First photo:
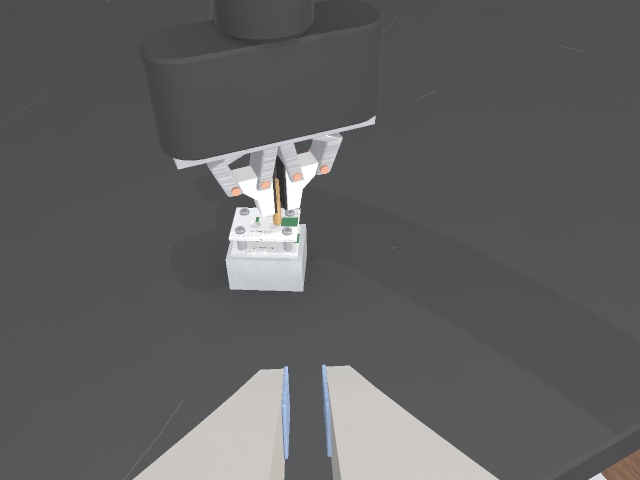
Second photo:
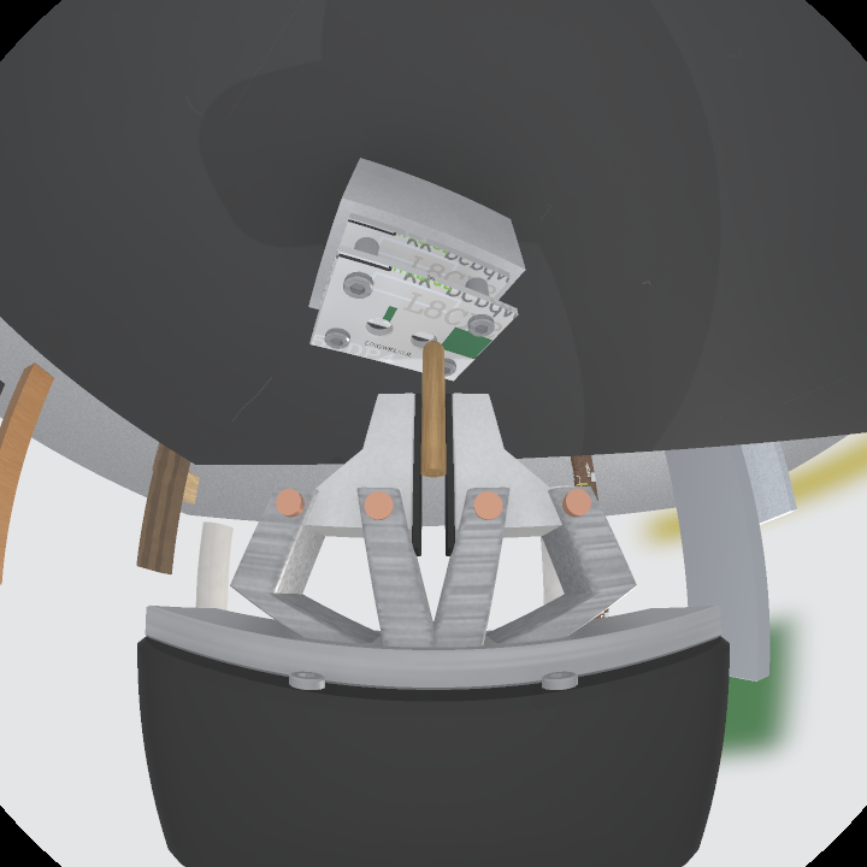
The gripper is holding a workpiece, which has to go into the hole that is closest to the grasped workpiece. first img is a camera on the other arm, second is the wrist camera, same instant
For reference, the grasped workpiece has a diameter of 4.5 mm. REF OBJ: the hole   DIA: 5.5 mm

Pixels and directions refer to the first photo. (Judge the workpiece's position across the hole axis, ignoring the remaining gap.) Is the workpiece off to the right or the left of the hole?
It's off to the right.
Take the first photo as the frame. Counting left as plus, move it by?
2.3 mm
